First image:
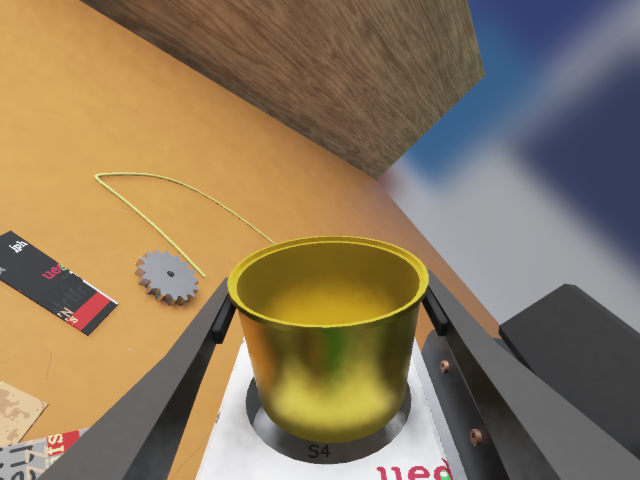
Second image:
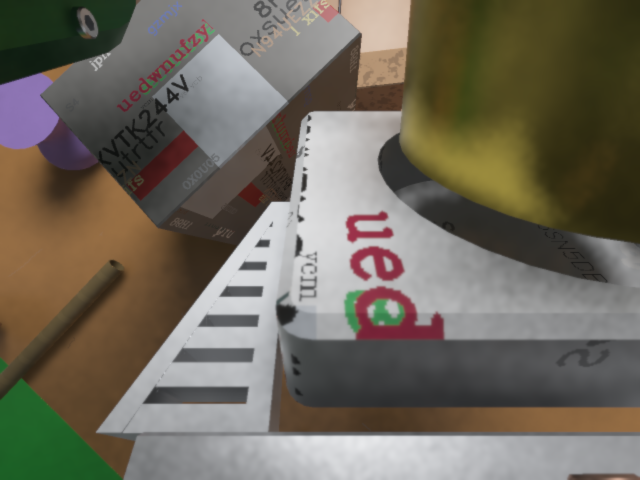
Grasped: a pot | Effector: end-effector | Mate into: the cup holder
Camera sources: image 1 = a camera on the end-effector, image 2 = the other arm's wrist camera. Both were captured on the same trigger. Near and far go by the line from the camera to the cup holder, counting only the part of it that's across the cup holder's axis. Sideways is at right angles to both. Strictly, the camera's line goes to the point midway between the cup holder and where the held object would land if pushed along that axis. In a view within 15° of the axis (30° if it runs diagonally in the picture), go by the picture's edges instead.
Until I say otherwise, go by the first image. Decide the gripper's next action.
It's lined up and straight, so push it straight in.
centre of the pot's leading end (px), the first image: [331, 379]
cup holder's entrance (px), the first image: [327, 388]
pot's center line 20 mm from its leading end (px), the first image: [329, 334]
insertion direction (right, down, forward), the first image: [0.04, 0.93, 0.36]
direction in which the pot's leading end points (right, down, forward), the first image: [0.04, 0.93, 0.36]
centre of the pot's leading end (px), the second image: [548, 151]
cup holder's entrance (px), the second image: [535, 170]
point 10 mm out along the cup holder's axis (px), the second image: [561, 118]
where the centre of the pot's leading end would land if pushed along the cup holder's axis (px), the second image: [537, 174]
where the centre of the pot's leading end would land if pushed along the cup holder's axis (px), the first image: [331, 389]

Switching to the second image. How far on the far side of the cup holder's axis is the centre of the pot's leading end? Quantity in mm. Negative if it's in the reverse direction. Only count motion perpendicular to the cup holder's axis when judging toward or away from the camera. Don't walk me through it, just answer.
-1.5

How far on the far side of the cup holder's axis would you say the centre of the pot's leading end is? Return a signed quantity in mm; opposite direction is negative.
-1.5
